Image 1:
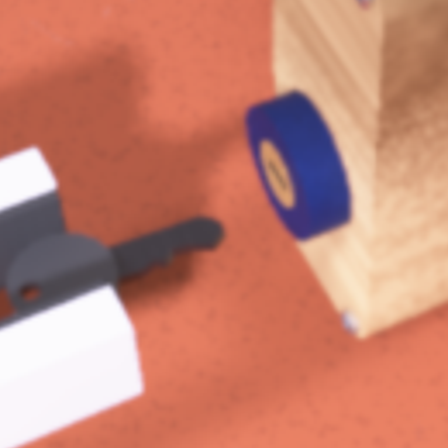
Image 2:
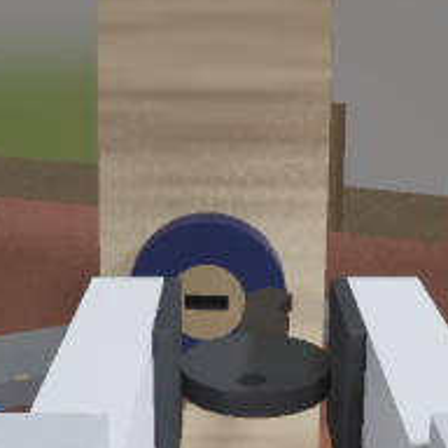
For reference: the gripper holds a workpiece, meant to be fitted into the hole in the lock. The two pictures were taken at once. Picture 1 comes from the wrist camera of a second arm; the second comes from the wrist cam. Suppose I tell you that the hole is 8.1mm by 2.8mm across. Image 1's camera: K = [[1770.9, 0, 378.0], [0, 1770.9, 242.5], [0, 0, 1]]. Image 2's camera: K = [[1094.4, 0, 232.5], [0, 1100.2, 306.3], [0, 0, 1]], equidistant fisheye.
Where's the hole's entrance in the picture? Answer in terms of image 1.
x=277, y=174
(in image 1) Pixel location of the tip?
x=223, y=229
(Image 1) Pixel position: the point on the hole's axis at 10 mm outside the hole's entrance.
x=231, y=192
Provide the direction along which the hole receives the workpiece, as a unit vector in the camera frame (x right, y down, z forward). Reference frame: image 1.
[0.88, -0.37, 0.29]
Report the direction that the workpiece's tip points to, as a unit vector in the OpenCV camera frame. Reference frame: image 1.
[0.93, -0.33, 0.17]
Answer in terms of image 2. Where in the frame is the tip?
x=273, y=295
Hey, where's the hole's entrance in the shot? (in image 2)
x=206, y=302
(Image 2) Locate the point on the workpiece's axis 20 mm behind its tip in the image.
x=263, y=341
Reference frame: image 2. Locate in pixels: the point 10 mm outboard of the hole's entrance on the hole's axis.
x=205, y=318
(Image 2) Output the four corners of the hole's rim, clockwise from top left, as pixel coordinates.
x=183, y=294, x=229, y=295, x=228, y=310, x=183, y=310
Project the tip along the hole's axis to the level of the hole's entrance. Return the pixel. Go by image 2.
x=270, y=270
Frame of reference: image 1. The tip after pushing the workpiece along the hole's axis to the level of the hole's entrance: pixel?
x=302, y=197
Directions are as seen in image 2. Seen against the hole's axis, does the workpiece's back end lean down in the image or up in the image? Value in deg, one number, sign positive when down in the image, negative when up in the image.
4
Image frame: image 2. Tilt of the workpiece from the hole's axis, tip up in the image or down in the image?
Up
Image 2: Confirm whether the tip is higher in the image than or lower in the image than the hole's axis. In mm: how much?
5.9 mm higher
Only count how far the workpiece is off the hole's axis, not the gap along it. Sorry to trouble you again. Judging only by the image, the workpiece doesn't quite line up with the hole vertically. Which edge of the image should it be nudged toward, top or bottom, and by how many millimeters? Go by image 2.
Bottom, 5.9 mm
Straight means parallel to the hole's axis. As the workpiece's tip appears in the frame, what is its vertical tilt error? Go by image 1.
Tip tilted down
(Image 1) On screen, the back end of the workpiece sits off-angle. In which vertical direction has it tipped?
Up
